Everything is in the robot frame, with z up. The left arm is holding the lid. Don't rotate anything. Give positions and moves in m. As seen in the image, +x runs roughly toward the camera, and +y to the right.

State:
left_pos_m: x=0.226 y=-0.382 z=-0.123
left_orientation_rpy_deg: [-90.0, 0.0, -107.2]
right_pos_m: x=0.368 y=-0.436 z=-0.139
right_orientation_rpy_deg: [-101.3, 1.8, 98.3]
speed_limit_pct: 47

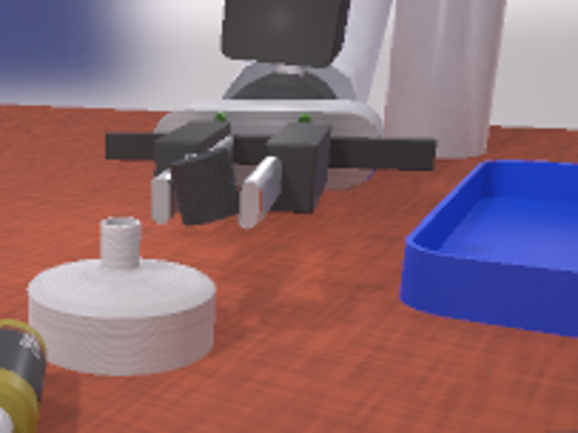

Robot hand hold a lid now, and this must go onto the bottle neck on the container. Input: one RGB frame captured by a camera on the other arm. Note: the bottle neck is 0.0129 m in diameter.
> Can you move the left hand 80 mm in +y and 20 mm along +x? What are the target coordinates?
x=0.246 y=-0.302 z=-0.123
